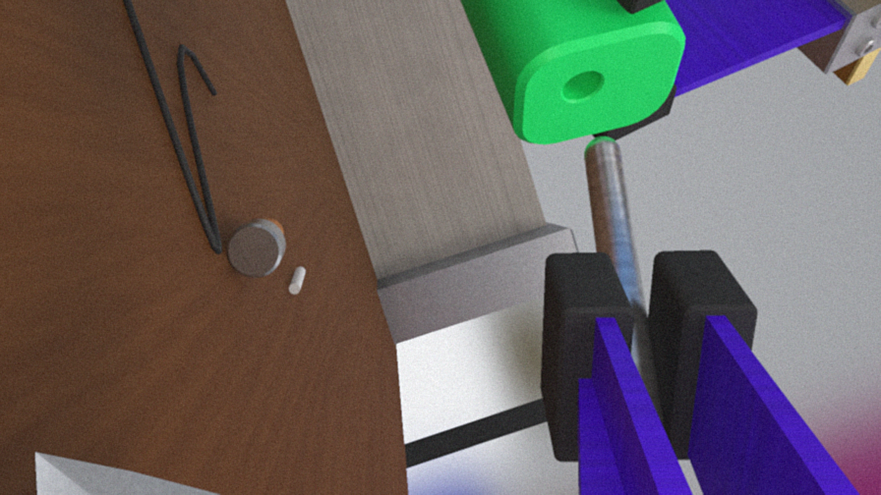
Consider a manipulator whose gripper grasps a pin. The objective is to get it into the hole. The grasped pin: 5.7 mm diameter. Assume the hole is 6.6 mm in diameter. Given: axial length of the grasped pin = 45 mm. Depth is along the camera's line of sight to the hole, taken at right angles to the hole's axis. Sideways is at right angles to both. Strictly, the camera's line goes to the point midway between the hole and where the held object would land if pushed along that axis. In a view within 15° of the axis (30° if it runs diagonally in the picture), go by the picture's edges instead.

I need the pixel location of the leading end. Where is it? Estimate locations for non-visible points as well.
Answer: (600, 140)
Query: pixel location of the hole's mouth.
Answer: (582, 87)
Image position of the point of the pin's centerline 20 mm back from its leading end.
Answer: (616, 252)
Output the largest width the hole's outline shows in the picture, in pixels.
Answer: 42 px
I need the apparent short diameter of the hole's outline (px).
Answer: 24 px
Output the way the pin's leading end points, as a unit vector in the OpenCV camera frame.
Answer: [-0.02, -0.86, 0.51]
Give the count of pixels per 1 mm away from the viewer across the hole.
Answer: 3.7
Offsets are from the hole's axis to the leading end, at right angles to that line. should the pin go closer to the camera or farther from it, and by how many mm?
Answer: farther from the camera, 0.9 mm
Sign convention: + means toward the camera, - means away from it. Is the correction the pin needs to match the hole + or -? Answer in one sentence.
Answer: The correction is -.
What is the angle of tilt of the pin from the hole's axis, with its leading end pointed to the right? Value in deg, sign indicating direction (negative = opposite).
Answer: 13
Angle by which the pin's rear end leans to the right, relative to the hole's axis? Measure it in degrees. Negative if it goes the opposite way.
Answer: -13
